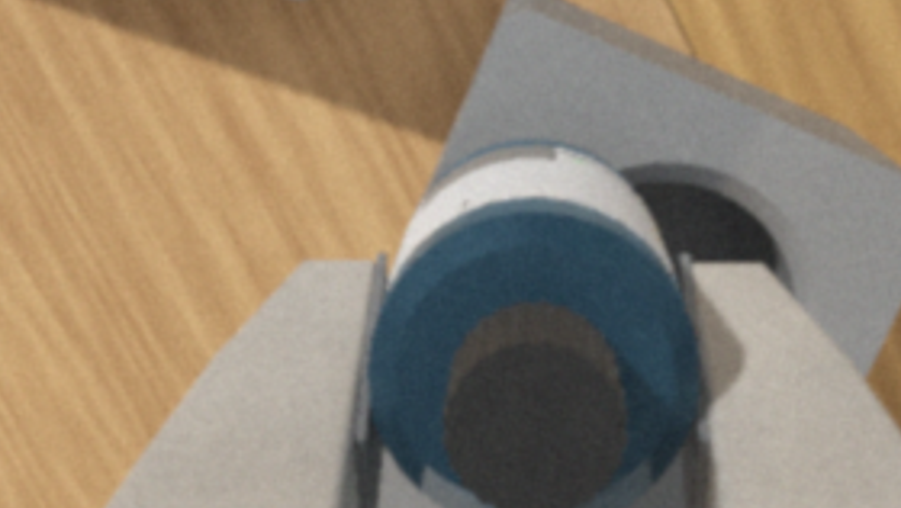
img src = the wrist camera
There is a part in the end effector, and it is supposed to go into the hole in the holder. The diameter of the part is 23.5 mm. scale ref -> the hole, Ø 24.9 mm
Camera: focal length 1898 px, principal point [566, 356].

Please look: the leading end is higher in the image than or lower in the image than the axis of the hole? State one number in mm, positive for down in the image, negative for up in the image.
-5
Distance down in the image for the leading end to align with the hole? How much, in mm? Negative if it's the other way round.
+5
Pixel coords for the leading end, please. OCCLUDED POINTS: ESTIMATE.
[532, 264]
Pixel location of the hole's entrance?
[665, 316]
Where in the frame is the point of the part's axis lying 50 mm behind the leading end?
[534, 407]
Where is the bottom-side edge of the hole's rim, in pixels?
[664, 444]
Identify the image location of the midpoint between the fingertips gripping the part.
[533, 310]
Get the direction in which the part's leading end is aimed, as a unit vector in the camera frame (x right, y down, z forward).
[-0.02, -0.24, 0.97]
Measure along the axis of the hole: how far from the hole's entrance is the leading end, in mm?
Unclear when looking along the axis: roughly 0 to 16 mm. A side view would settle it.
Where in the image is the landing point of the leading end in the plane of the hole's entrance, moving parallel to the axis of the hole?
[532, 261]
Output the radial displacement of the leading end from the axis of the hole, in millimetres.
13 mm
